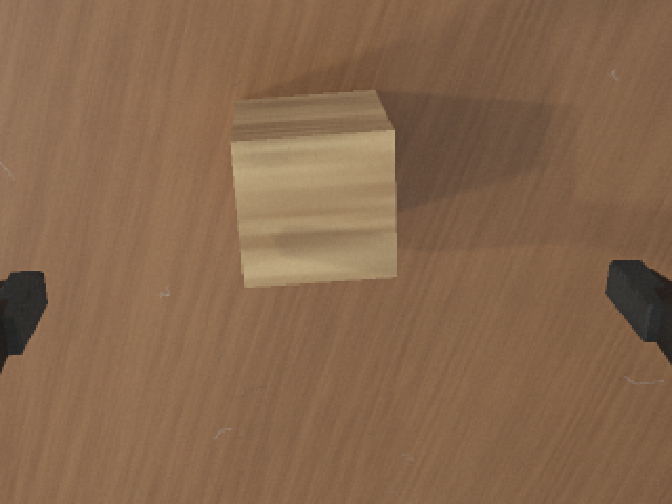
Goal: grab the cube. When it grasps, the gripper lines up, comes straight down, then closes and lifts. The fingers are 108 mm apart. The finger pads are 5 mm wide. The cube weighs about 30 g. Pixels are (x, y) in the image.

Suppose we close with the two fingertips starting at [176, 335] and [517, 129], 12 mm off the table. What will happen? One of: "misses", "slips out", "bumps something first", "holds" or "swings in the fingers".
slips out
